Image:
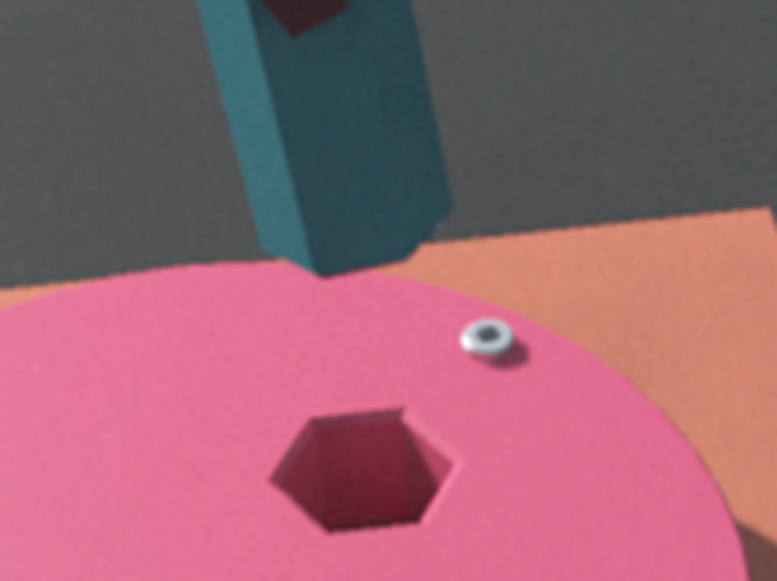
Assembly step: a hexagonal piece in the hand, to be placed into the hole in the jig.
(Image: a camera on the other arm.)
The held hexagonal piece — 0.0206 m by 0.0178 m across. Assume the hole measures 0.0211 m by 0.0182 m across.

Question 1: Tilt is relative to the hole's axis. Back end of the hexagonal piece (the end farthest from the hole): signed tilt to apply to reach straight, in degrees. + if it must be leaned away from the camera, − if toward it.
-12.5°
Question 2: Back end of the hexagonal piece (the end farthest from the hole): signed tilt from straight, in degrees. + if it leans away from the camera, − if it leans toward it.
12.5°
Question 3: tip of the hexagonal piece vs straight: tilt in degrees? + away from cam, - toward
-12.5°
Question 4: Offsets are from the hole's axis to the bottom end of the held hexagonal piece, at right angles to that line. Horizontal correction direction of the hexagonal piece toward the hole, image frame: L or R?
L
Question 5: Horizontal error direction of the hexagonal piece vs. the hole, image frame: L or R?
R
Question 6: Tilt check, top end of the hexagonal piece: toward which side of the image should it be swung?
Right
